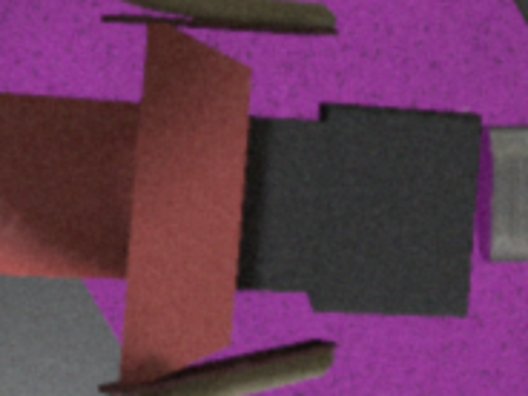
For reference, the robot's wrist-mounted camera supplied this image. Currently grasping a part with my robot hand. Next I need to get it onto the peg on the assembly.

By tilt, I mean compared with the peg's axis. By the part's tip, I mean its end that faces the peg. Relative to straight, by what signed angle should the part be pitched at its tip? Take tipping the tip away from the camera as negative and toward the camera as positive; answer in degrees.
+2°

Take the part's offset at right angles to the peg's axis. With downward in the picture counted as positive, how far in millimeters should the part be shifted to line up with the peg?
-2 mm

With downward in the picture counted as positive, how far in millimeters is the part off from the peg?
+2 mm

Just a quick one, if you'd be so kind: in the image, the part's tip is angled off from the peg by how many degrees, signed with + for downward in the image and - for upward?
+4°

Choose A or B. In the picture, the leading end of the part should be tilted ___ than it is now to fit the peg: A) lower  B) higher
B
